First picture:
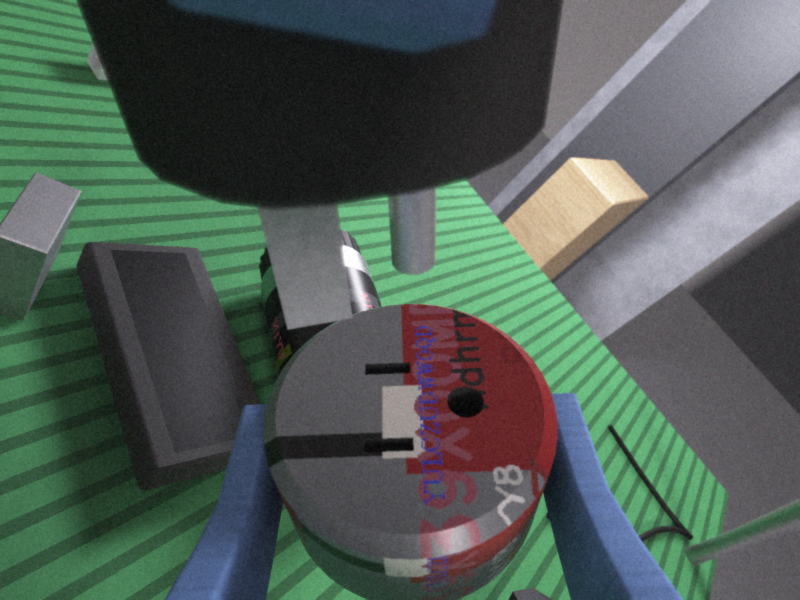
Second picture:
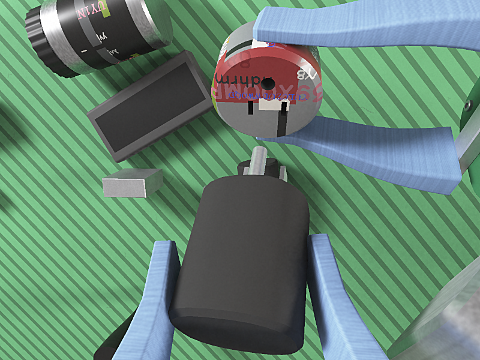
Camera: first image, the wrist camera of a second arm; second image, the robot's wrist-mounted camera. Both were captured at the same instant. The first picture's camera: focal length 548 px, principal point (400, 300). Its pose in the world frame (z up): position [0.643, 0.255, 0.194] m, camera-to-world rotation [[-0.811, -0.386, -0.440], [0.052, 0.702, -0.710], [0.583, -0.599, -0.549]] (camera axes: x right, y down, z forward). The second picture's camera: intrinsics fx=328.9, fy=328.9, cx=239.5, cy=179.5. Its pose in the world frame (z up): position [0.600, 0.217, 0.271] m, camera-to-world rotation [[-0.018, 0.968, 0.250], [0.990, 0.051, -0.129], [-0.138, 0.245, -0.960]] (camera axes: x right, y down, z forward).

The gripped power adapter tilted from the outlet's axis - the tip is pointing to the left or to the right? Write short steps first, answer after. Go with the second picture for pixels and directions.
Tip at (263, 161)
50 mm back along its center line: (238, 312)
If it were straight, that would be at (251, 314)
The difference has a component of 13.2 px to the left
At about 4.03 px/mm, that's 13.2 / 4.03 = 3.3 mm
Its tail end leans asin(3.3 / 50) = 4° that way, so its tip points to the right
So: Right
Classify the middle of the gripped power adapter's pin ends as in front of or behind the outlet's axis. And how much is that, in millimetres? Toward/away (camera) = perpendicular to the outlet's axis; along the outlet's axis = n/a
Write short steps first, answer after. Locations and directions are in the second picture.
The second picture: tip at (263, 161), outlet at (267, 97)
The first picture: tip at (360, 273), outlet at (424, 403)
Let g be the gap along the axis, d the offset away from the second picture's camera, and s the offset to the right in the second picture
s ≈ 0.4 mm
In the second picture it looks 21.2 mm out along the axis: 0.62 g + 0.79 d = 21.2
In the first picture it looks -6.8 mm across the axis (right is positive): -1.0 d + 0.01 s = -6.8
Solving: g = 25.5 mm, d = 6.8 mm
So: Behind, 6.8 mm
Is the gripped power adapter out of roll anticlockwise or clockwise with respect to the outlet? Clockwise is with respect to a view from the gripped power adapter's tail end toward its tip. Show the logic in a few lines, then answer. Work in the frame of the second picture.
Across its tip, its midline runs from (243, 162) to (284, 161)
Matched to the outlet, that would run from (242, 159) to (284, 163)
So it's rolled about 11° anticlockwise
So: Anticlockwise
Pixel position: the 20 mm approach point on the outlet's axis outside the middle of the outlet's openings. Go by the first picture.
(423, 306)
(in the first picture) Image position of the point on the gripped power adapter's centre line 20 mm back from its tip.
(340, 88)
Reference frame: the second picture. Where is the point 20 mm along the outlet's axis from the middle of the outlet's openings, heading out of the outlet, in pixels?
(264, 135)
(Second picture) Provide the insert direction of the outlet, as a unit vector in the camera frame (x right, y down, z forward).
[0.10, -0.79, 0.61]
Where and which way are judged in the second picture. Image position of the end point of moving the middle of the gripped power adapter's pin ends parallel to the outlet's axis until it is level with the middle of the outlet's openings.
(267, 111)
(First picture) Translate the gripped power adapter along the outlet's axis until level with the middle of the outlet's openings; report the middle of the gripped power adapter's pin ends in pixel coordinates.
(376, 405)
